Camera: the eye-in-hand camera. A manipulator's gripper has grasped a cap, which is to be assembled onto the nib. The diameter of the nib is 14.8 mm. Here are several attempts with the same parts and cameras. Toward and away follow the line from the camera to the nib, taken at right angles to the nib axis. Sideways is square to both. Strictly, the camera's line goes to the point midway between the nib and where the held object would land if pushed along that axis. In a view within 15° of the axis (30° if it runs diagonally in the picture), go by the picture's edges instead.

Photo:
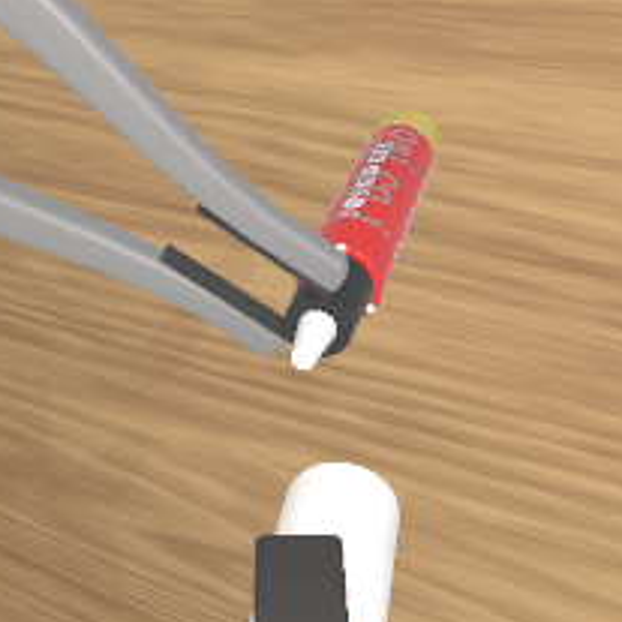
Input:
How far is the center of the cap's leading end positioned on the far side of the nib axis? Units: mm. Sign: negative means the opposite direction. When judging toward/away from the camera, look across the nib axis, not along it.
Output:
5.7
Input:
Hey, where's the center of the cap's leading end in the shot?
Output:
x=341, y=509
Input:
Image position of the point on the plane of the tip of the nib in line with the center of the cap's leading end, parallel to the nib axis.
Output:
x=374, y=415

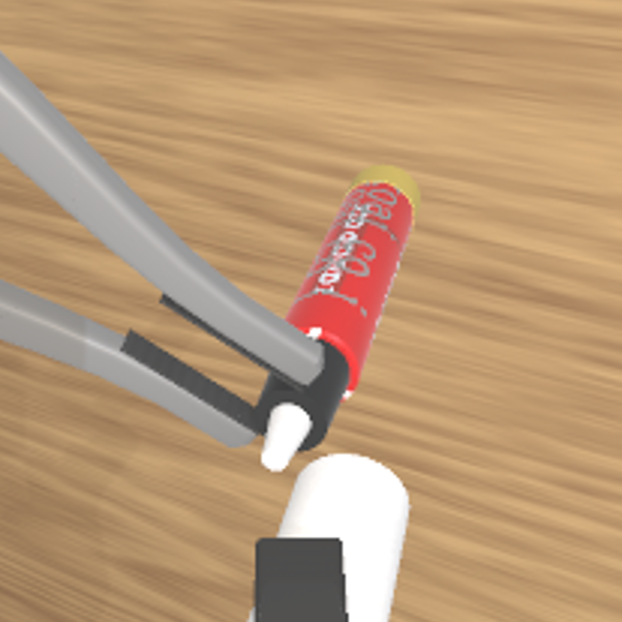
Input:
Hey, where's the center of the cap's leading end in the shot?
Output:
x=351, y=499
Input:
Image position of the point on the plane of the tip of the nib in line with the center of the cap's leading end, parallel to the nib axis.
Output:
x=358, y=476

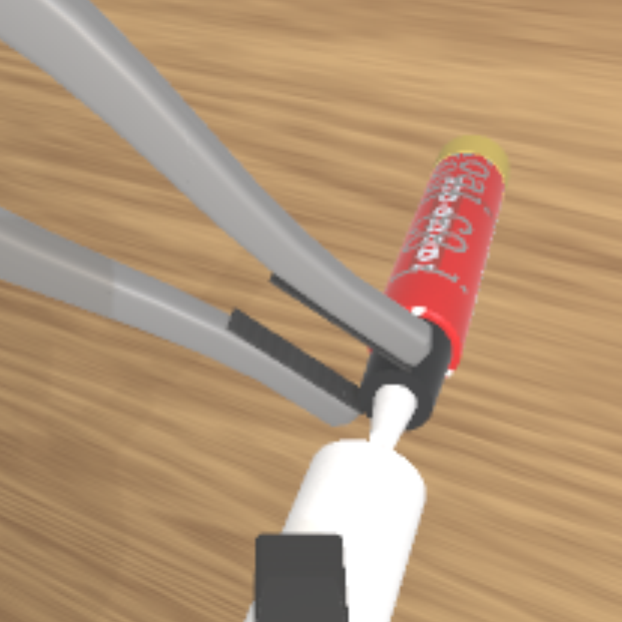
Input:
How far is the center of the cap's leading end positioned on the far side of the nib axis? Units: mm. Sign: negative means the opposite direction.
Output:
-1.6
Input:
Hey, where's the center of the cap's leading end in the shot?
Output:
x=367, y=482
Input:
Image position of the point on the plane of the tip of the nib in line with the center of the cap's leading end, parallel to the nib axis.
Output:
x=383, y=433

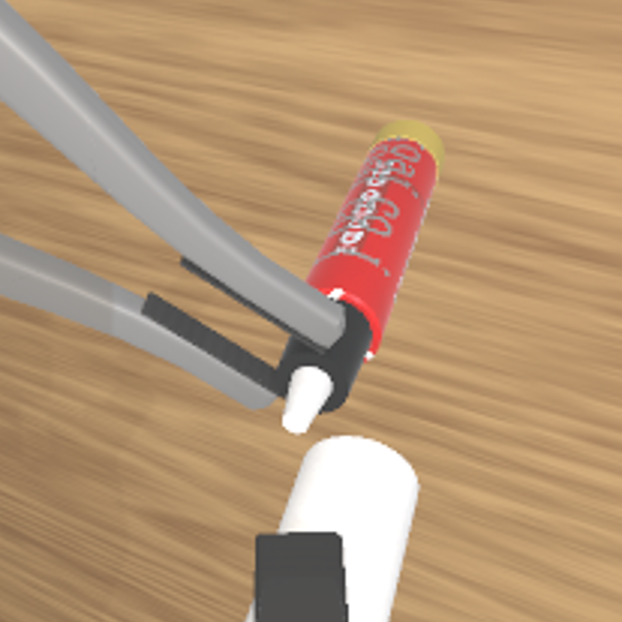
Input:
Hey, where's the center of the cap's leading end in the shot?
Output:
x=360, y=477
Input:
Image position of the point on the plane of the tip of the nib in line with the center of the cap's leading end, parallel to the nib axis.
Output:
x=372, y=438

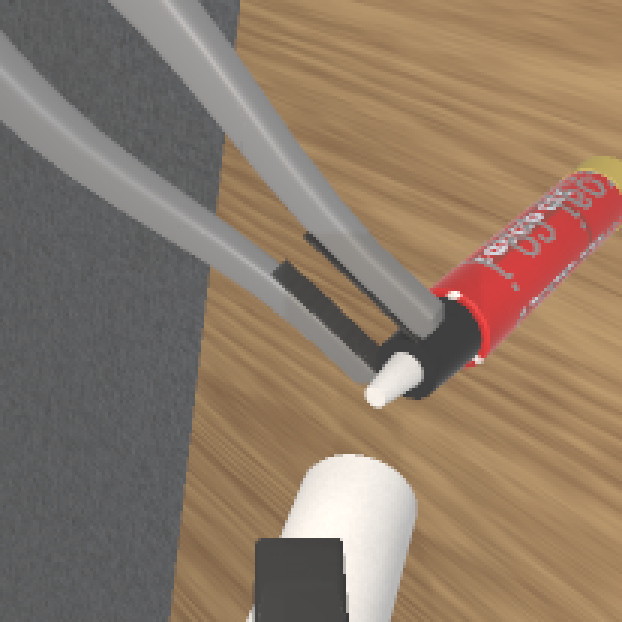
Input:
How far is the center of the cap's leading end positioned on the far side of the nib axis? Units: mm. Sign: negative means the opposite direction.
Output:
-10.0
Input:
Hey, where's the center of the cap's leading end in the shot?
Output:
x=358, y=499
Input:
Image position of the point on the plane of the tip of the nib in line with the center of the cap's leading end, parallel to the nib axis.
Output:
x=444, y=414

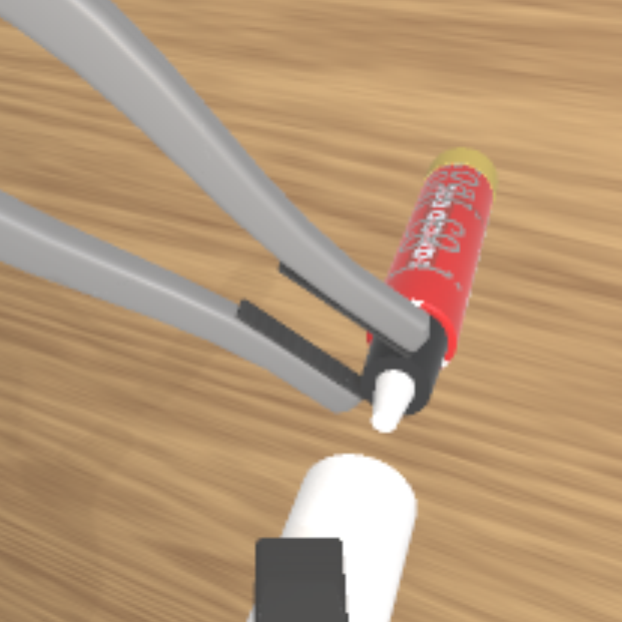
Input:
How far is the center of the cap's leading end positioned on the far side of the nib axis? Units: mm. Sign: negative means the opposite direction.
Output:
0.0
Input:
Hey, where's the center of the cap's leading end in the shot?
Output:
x=358, y=499
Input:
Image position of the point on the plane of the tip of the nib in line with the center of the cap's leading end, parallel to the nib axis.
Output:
x=384, y=422

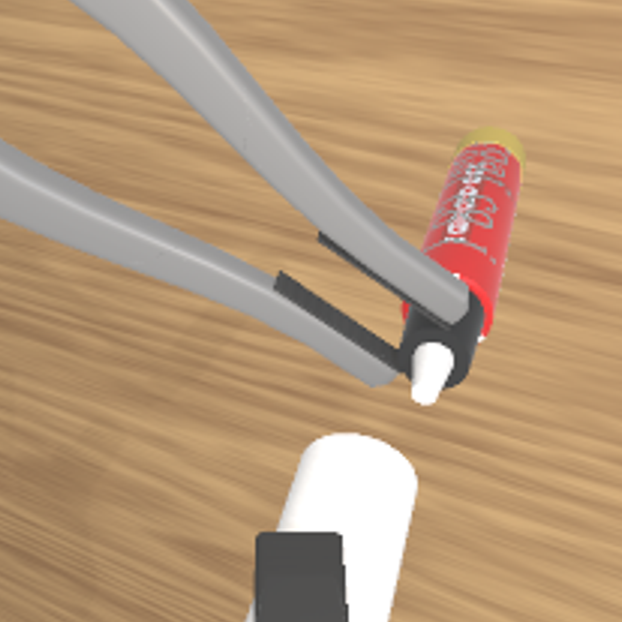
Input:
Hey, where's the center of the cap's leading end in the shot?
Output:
x=358, y=474
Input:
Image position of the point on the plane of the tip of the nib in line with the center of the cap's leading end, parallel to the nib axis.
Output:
x=387, y=387

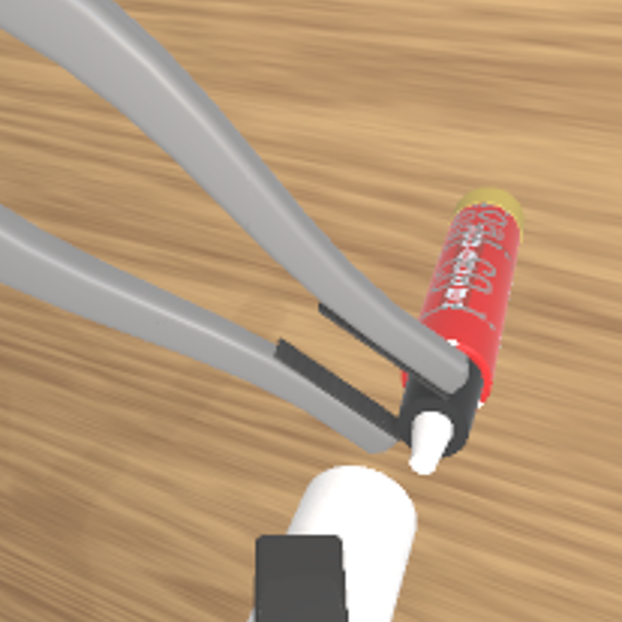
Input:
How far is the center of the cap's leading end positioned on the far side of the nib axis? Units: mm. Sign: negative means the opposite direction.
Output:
-1.3
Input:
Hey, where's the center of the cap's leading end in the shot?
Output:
x=359, y=513
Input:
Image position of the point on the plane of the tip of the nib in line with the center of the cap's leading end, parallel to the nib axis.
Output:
x=381, y=445
